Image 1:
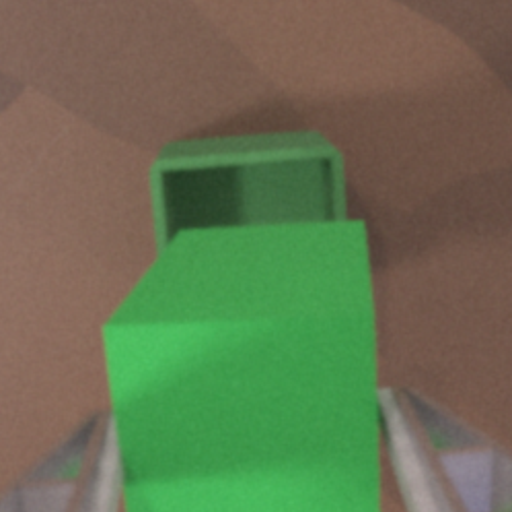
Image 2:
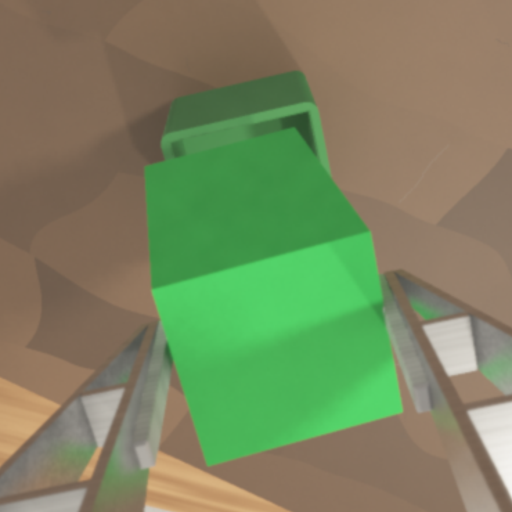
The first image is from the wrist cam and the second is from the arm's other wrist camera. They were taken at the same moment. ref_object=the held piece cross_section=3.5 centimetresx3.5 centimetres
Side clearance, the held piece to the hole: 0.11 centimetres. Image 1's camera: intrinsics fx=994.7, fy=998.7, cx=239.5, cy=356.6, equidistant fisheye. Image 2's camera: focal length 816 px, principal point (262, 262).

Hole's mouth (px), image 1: (252, 247)
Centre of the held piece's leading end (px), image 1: (277, 314)
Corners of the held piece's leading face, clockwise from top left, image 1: (180, 230), (363, 220), (370, 395), (196, 402)
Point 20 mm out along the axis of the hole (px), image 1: (255, 267)
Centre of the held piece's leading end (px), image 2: (237, 216)
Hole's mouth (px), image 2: (254, 192)
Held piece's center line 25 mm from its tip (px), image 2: (252, 259)
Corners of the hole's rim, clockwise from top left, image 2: (170, 143), (308, 111), (333, 238), (205, 266)
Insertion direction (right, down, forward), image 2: [-0.04, -0.43, 0.90]
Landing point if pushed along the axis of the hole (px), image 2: (236, 172)
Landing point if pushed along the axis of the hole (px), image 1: (270, 275)

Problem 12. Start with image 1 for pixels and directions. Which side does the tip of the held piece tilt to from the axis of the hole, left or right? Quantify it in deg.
7 deg right

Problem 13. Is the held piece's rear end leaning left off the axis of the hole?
Yes

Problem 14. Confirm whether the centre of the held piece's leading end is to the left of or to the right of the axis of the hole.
Right

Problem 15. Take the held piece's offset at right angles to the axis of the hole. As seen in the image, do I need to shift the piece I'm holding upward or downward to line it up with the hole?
upward

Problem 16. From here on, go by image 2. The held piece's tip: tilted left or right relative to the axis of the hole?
Left

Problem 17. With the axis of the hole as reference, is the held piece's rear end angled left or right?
Right
